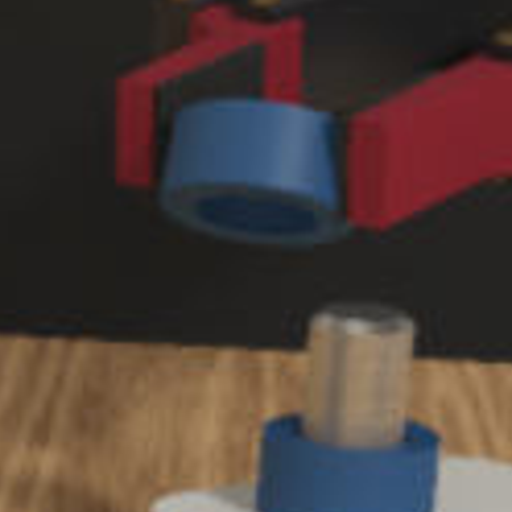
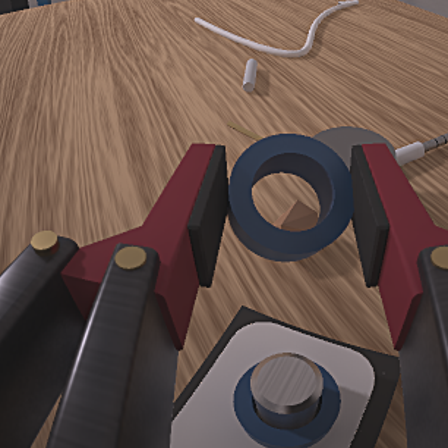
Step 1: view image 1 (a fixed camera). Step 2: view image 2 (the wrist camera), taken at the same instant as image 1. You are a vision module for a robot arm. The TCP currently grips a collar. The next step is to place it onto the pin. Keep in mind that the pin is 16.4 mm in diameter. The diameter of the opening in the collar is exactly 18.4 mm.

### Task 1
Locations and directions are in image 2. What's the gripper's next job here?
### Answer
Tilt the collar's tail end 10° to the left and 28° further from the camera, pivoting on its leading end. Shift the collar 38.0 mm nearer to the camera. Then push it straight on.

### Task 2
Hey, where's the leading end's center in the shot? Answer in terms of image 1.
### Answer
[256, 215]

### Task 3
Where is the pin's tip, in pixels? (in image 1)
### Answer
[363, 311]

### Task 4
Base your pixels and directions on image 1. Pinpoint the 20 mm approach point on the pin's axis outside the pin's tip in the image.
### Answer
[375, 188]

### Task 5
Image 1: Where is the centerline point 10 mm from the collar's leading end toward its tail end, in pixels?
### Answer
[267, 152]

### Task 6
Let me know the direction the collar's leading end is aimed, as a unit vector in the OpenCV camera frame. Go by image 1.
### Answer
[-0.07, 0.90, -0.43]

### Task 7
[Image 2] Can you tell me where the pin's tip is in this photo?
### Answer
[286, 380]

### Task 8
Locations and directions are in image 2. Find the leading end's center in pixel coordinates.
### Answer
[283, 206]

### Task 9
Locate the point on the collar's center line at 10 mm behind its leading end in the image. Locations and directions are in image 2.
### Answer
[291, 194]

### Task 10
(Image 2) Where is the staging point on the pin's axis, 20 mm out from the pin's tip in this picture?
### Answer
[286, 351]

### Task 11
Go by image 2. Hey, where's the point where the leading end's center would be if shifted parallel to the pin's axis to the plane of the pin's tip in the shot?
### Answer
[284, 255]

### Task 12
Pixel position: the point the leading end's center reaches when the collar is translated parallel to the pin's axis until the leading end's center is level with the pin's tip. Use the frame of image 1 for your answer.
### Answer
[243, 354]

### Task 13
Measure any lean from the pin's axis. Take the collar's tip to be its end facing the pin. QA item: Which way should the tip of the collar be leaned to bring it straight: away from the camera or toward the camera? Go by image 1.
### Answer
The tip should be leaned 29° away from the camera.

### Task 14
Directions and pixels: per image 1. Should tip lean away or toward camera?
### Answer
away
